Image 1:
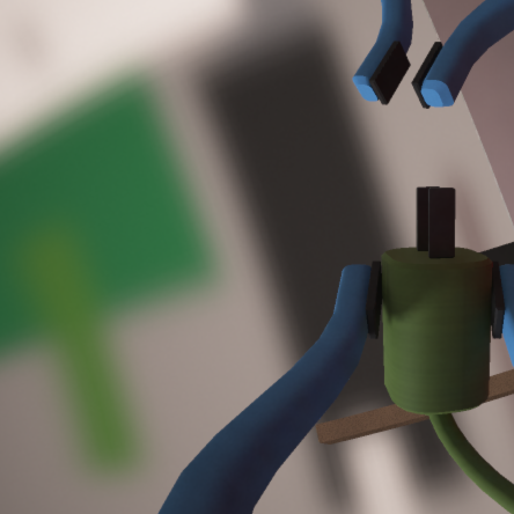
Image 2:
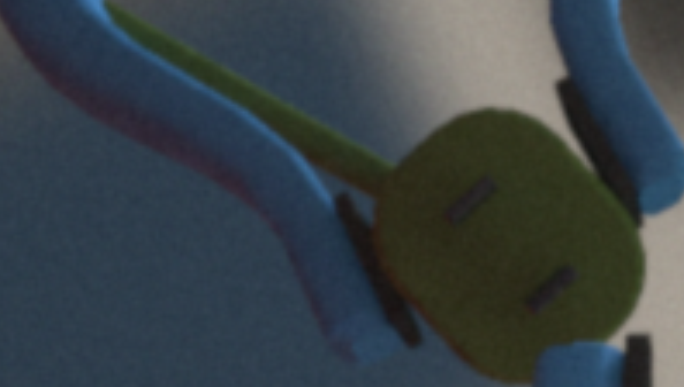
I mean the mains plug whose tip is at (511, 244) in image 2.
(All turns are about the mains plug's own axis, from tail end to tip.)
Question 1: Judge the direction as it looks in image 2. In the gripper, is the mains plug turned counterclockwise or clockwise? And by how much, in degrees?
Counterclockwise, 15°
